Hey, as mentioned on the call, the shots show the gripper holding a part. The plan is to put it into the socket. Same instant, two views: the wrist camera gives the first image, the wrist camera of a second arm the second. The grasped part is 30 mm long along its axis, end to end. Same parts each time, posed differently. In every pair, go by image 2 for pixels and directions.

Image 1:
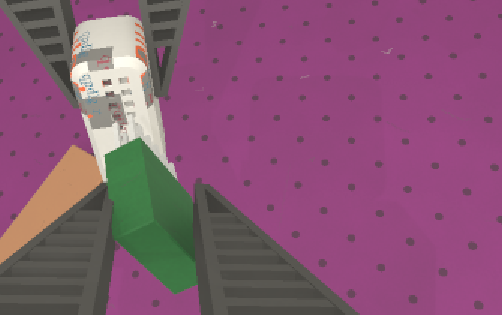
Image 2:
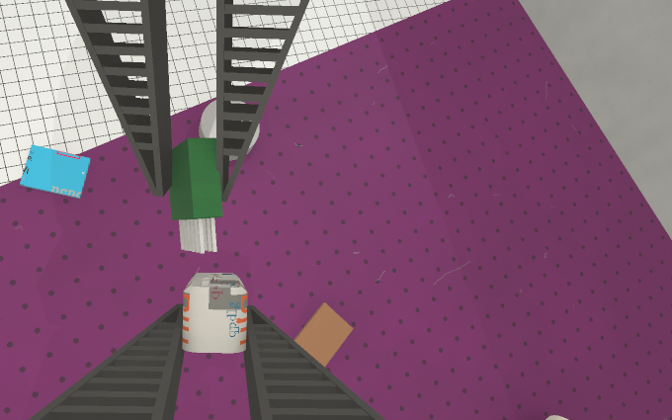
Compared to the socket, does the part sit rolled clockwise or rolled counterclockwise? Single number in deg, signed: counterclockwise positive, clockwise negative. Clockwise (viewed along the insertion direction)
21

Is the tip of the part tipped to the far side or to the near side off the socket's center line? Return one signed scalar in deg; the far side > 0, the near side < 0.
3
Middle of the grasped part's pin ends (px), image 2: (197, 250)

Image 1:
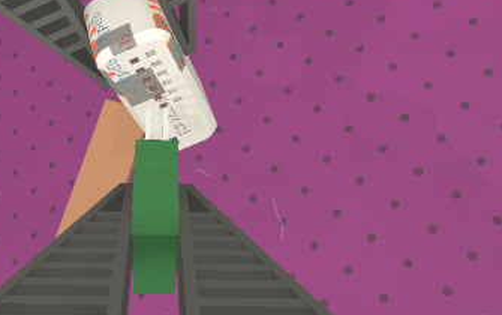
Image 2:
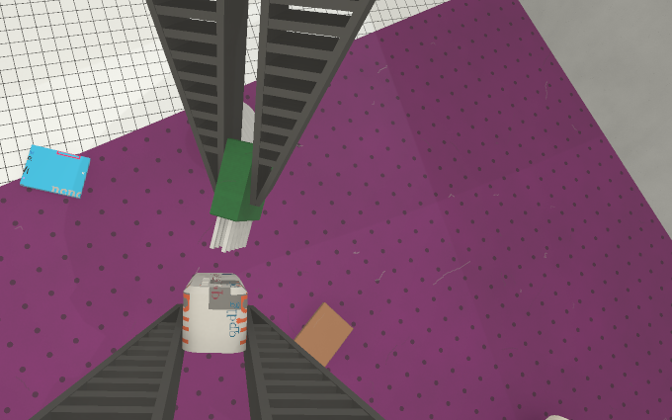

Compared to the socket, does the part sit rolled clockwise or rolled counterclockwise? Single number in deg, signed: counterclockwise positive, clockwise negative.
-21

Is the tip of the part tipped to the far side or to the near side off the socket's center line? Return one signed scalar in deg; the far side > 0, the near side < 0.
9
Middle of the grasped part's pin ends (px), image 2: (228, 247)

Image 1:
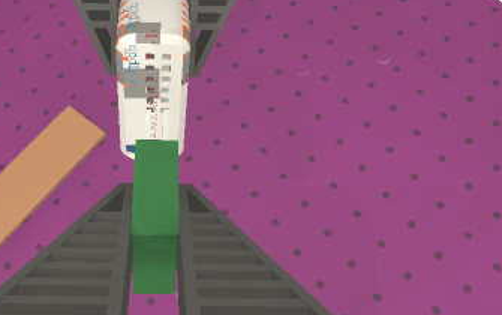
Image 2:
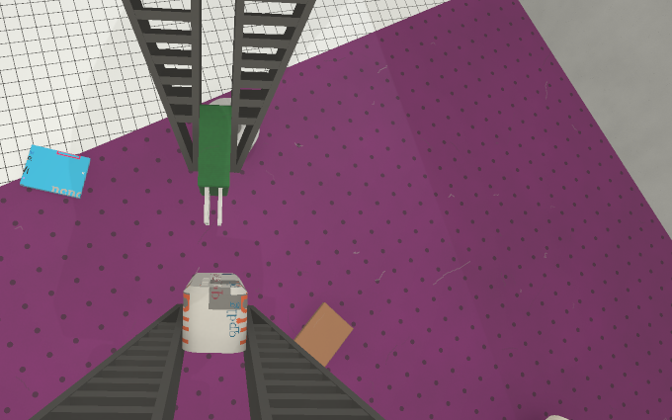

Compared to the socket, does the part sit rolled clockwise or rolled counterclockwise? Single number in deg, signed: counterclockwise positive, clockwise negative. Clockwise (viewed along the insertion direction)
0

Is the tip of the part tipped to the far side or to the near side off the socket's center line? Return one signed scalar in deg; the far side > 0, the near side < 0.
0
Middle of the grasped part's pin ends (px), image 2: (213, 224)

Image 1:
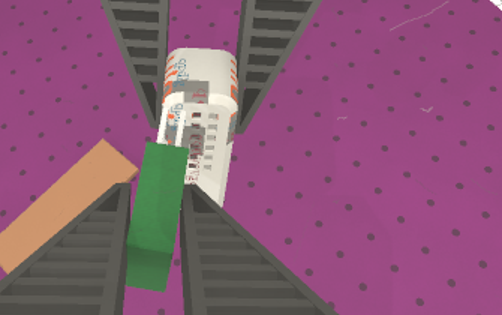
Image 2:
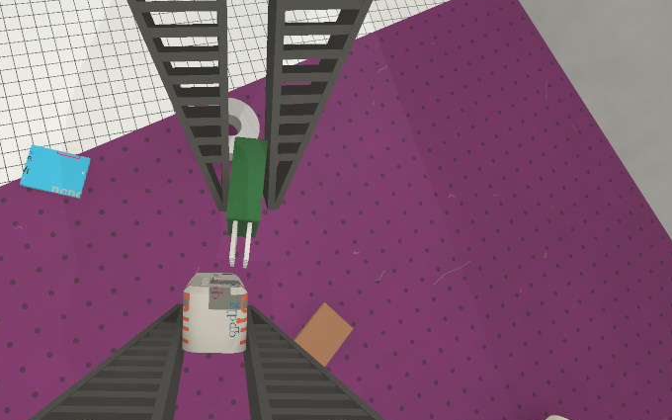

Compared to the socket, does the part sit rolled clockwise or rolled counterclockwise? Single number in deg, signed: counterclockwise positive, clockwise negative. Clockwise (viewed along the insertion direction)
-3

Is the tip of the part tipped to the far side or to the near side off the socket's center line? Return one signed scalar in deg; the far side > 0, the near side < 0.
-10
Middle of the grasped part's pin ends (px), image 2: (238, 263)

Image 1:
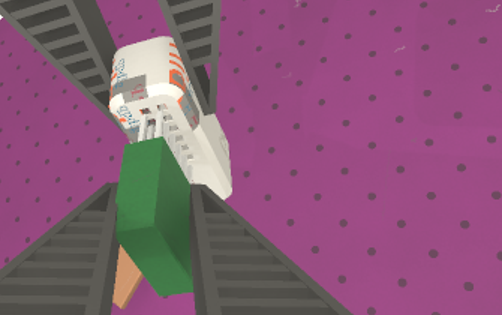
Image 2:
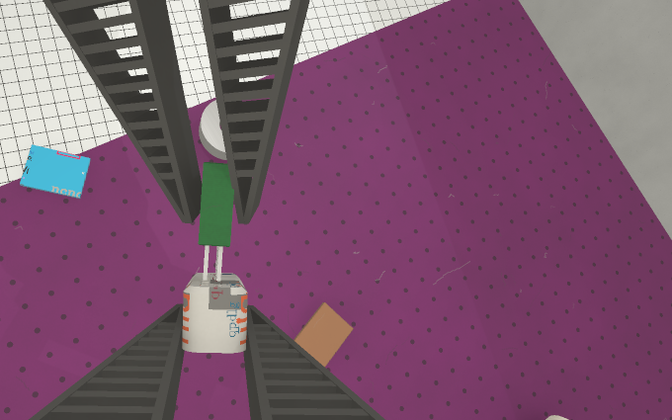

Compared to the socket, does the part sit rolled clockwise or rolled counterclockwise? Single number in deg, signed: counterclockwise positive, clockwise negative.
1

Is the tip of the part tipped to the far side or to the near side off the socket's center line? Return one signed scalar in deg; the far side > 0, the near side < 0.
5
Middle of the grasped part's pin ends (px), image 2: (211, 274)
